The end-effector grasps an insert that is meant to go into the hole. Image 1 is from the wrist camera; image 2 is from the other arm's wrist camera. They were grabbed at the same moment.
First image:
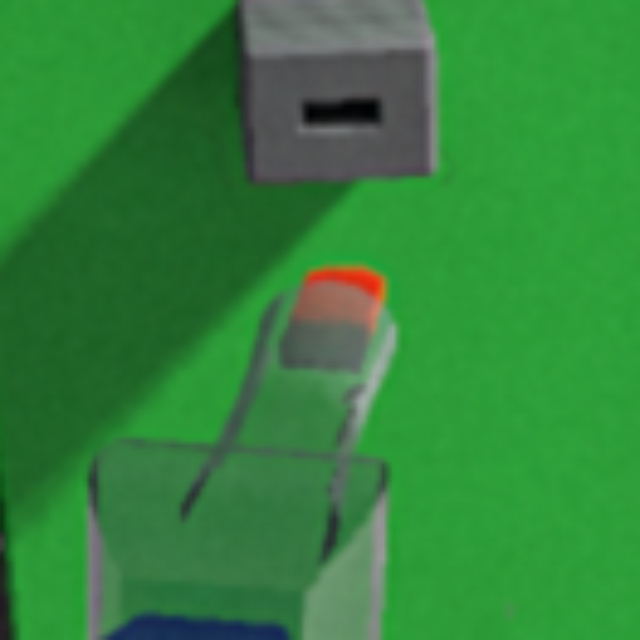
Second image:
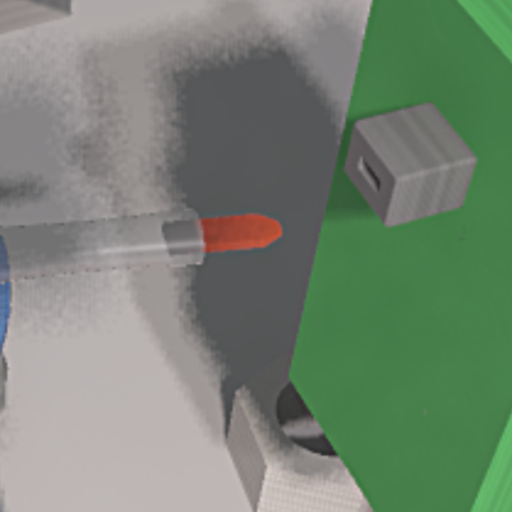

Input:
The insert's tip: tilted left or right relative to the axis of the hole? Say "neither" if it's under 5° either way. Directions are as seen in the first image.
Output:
right
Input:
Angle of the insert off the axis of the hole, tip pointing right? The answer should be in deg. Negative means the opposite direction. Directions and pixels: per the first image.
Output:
10
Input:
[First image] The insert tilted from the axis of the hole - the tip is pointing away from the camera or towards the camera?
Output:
away
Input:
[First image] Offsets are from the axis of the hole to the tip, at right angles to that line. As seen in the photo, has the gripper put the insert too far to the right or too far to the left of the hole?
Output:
It has put it too far to the left.
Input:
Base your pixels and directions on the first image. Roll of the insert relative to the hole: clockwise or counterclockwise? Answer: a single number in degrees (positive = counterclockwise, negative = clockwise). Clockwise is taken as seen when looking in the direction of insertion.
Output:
-4
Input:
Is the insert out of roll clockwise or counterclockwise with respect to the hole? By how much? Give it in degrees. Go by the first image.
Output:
clockwise, 4°
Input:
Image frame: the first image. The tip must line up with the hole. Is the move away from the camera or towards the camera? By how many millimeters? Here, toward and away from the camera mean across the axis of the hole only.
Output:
towards, 4 mm
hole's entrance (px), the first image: [340, 114]
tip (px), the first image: [350, 273]
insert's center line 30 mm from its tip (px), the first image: [261, 516]
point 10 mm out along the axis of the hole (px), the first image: [354, 184]
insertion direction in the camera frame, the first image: [-0.04, -0.52, 0.85]
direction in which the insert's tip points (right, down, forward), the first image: [0.14, -0.48, 0.87]
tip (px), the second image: [279, 228]
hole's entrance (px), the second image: [369, 174]
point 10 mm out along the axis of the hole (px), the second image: [279, 198]
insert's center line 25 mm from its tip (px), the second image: [34, 251]
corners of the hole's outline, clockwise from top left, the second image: [361, 157], [380, 182], [377, 192], [358, 167]
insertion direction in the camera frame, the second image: [0.92, -0.28, 0.27]
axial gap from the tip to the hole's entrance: 9 mm
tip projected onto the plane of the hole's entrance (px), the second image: [360, 206]
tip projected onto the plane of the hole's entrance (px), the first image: [337, 206]
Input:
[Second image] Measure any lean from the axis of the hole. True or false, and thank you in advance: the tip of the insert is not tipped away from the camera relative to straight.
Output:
True
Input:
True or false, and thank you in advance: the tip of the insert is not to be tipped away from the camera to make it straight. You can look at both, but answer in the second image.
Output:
False
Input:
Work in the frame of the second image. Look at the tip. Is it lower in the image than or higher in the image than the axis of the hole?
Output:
lower
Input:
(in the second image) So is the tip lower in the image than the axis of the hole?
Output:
yes
